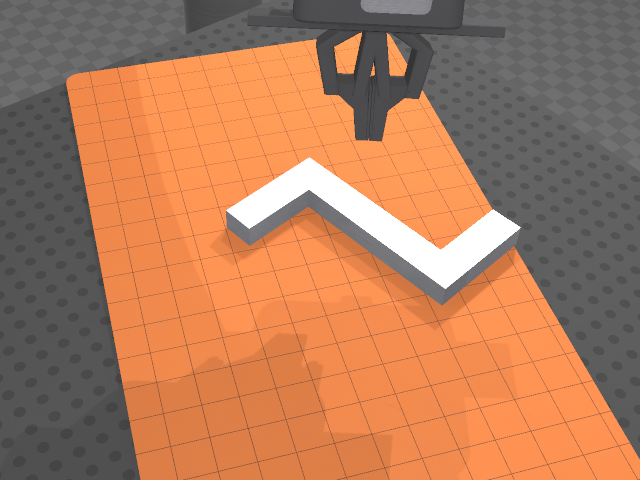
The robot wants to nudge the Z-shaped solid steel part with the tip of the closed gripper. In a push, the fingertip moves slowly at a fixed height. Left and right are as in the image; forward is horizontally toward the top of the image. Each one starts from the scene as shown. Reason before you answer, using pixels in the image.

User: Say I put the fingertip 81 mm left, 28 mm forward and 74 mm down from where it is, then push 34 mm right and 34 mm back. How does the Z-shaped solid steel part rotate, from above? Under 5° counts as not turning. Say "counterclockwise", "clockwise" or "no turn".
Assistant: Center of mass: (372, 227)
Path: (229, 191) to (281, 232)
Looking along the push, its line passes 41 mm right of the center of mass.
Pushing on the right turns it counterclockwise.
Answer: counterclockwise

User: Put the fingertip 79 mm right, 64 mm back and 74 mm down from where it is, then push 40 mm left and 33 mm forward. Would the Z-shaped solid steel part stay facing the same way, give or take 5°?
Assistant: Center of mass: (372, 227)
Path: (501, 311) to (426, 265)
Looking along the push, its line passes 1 mm left of the center of mass.
That leaves almost no lever to turn it.
Answer: Yes

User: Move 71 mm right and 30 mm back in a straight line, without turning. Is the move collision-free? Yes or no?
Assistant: Path of the gripper's tip: (367, 134) to (501, 174)
Height above the table: 79 mm to 79 mm
Nothing is in the way.
Answer: Yes
